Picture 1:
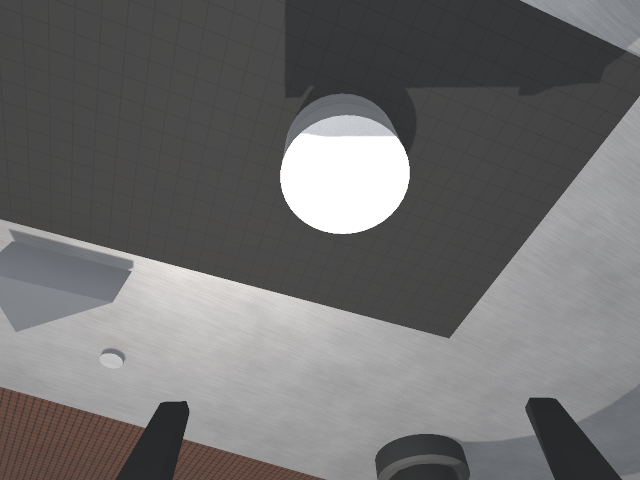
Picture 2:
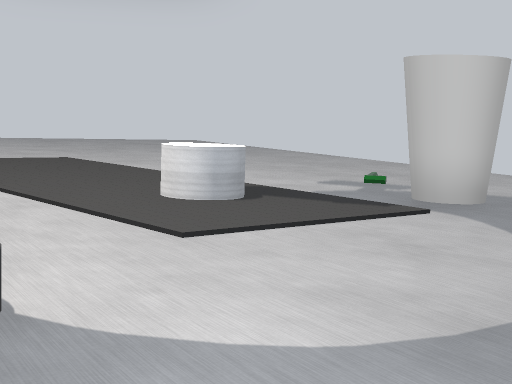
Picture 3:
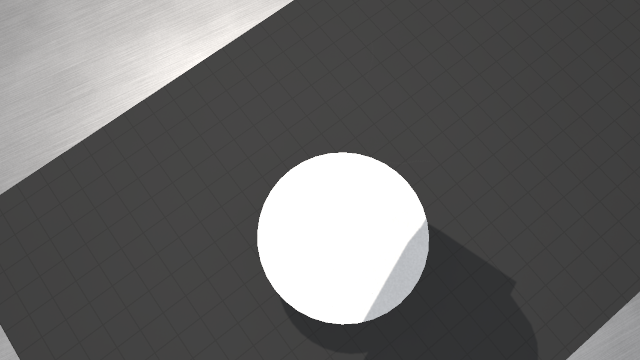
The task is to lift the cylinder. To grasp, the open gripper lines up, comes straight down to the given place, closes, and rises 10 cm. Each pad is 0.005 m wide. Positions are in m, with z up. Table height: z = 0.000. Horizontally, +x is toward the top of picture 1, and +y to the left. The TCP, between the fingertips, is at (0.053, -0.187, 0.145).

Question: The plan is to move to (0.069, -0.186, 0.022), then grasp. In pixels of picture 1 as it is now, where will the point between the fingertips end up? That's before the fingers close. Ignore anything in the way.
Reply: (338, 166)

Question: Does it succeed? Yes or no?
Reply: Yes

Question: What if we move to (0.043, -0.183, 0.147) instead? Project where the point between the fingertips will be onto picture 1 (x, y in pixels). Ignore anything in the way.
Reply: (343, 432)

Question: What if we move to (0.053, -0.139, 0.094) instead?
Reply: (219, 283)

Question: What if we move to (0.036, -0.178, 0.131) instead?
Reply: (322, 397)

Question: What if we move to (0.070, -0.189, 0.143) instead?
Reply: (368, 356)

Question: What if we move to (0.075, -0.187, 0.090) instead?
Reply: (347, 228)

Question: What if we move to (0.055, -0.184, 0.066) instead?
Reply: (336, 238)

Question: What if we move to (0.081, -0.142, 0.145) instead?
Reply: (170, 332)
